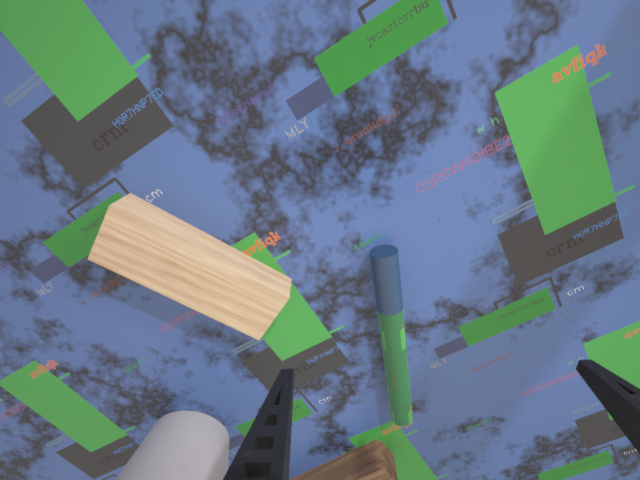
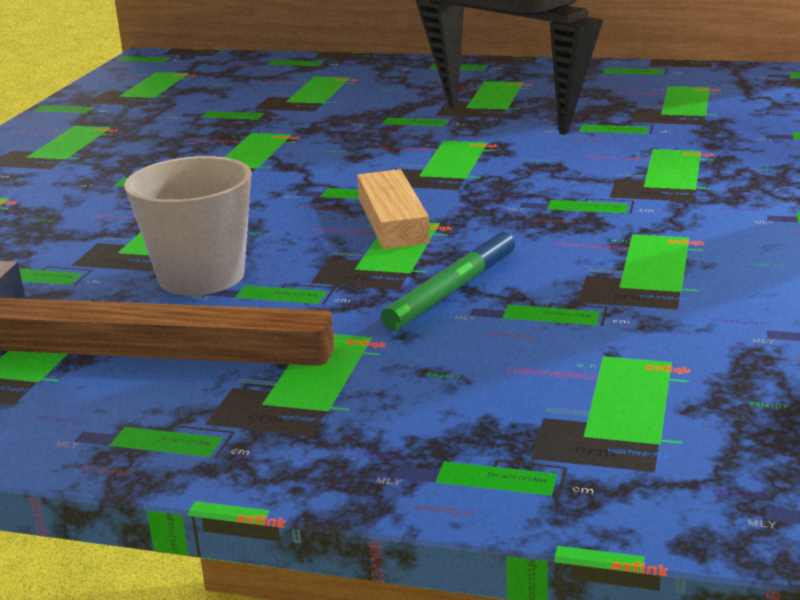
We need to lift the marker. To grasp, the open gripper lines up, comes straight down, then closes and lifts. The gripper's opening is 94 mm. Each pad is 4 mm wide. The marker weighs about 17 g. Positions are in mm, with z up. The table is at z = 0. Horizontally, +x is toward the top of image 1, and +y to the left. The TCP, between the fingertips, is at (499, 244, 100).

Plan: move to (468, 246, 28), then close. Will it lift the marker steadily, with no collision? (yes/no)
no
